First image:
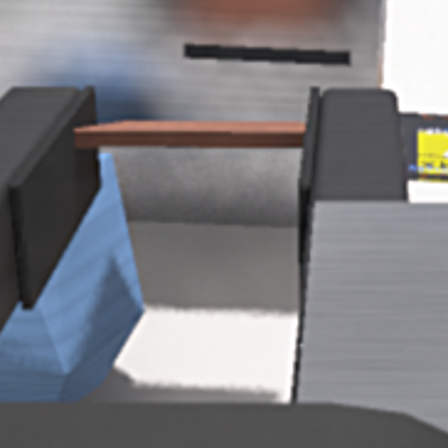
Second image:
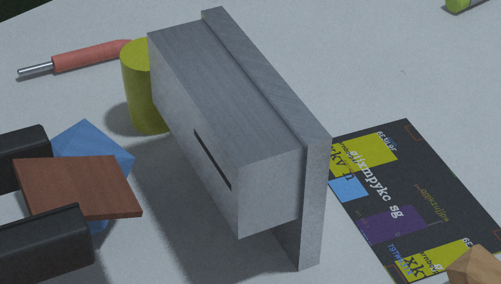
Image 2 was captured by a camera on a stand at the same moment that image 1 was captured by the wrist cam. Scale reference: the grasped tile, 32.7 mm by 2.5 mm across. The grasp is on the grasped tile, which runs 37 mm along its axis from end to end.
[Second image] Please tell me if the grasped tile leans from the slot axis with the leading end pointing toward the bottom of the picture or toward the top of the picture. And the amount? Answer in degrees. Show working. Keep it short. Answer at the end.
Leading end at [127, 184]
30 mm back along its center line: [43, 189]
If it were straight, that would be at [43, 211]
The difference has a component of 20.5 px toward the top of the picture
At about 2.96 px/mm, that's 20.5 / 2.96 = 6.9 mm
Its tail end leans asin(6.9 / 30) = 13° that way, so its leading end points toward the bottom of the picture
So: down, 13°

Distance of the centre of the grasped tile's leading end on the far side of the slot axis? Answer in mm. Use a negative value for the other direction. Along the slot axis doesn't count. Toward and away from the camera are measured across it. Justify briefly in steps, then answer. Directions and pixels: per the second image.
The second image: leading end at [127, 184], slot at [211, 158]
The first image: leading end at [224, 128], slot at [267, 54]
Let g be the gap along the axis, d the offset away from the second image's camera, and s the offset downward in the second image
s ≈ -0.2 mm
In the second image it looks 31.1 mm out along the axis: 0.96 g + 0.28 d = 31.1
In the first image it looks 14.3 mm out along the axis: 0.29 g + 0.82 d + 0.5 s = 14.3
Solving: g = 30.4 mm, d = 6.8 mm
So: 6.8

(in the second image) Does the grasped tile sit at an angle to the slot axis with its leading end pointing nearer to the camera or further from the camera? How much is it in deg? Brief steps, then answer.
If it were straight, the grasped tile would be seen about 80° from end-on
It's seen about 69° from end-on
Its tail end leans 80 - 69 = 11° nearer to the camera, so its leading end points further from the camera
So: further, 11°
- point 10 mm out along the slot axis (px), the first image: [263, 69]
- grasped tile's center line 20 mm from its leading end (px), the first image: [207, 133]
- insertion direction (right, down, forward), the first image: [-0.01, -0.32, 0.95]
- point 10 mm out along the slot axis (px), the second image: [186, 166]
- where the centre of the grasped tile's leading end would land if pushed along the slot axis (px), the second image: [206, 159]
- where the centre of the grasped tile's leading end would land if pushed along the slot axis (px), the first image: [241, 77]

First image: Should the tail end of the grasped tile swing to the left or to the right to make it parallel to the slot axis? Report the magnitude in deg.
right, 6°

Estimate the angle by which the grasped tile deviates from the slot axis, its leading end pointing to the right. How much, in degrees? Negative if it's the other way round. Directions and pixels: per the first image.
6
